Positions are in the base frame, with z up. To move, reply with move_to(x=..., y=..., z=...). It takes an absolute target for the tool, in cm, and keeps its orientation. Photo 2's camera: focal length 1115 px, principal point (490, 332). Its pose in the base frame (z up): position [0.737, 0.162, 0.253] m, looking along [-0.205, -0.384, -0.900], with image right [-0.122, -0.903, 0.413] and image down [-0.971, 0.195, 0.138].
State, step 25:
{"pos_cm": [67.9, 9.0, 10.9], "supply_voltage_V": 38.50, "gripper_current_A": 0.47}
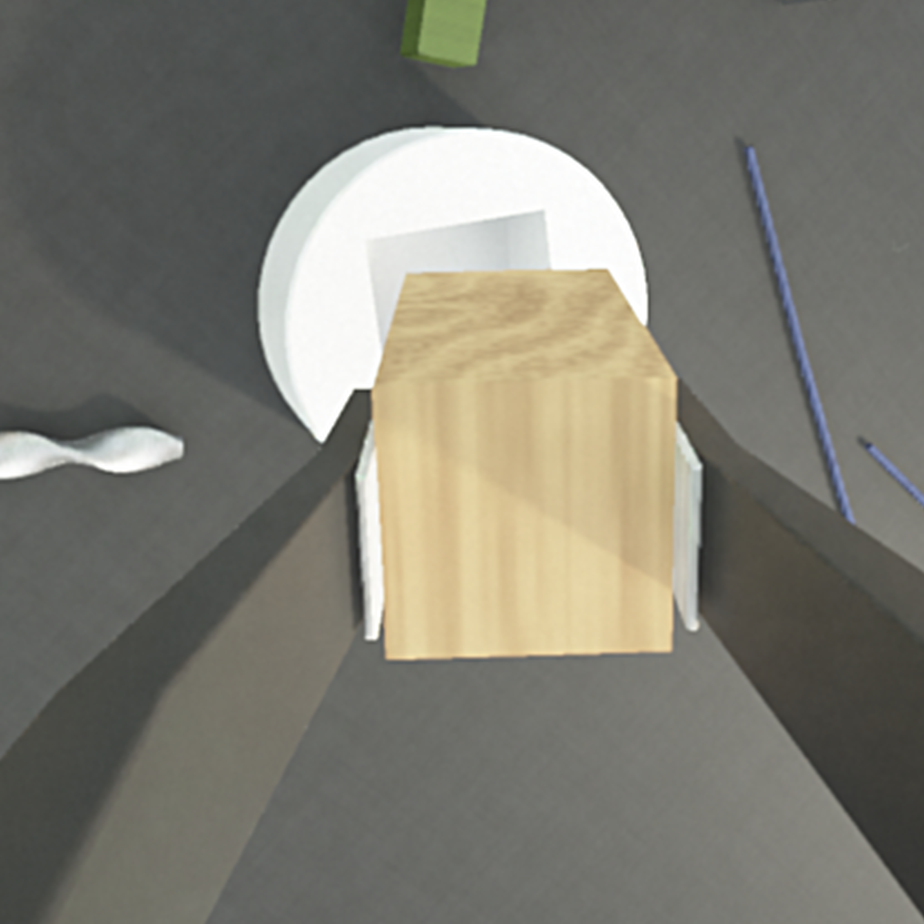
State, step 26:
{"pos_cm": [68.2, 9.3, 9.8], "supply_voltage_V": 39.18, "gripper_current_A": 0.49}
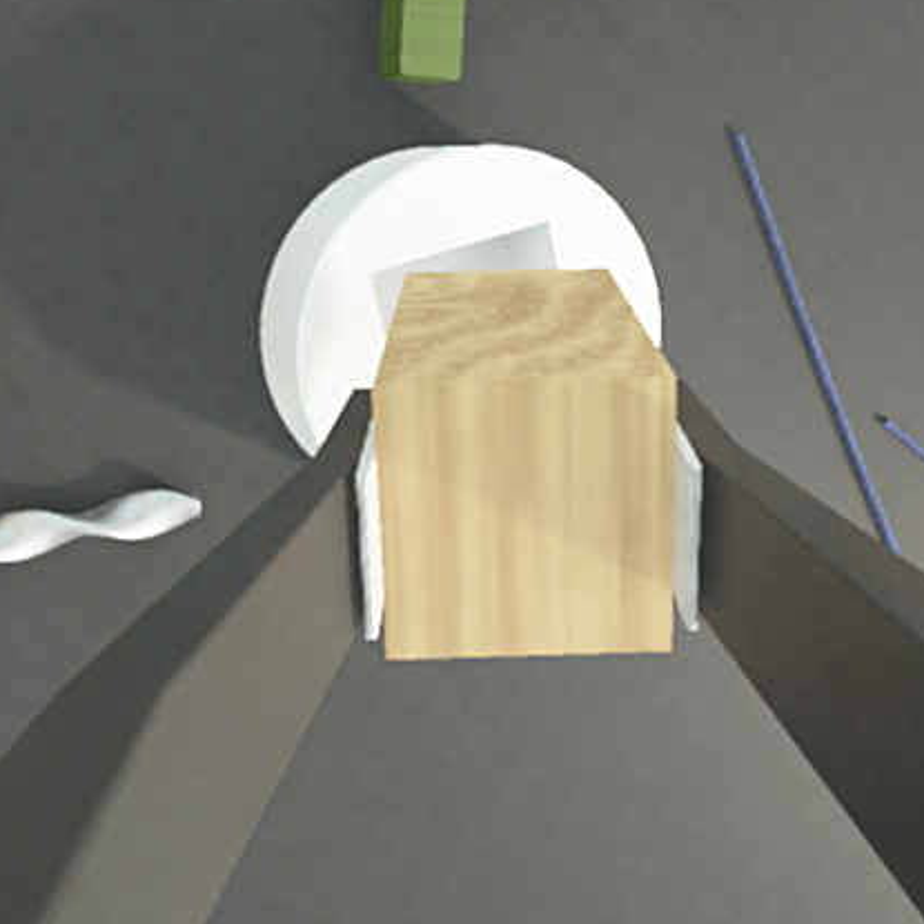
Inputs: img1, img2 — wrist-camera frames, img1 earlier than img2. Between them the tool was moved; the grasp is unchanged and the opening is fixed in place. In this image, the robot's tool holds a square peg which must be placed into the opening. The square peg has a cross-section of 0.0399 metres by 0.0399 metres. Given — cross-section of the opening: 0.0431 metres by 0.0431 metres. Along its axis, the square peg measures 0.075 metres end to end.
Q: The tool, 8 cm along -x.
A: move_to(x=60.2, y=9.3, z=9.8)
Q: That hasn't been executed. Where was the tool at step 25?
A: [67.9, 9.0, 10.9]
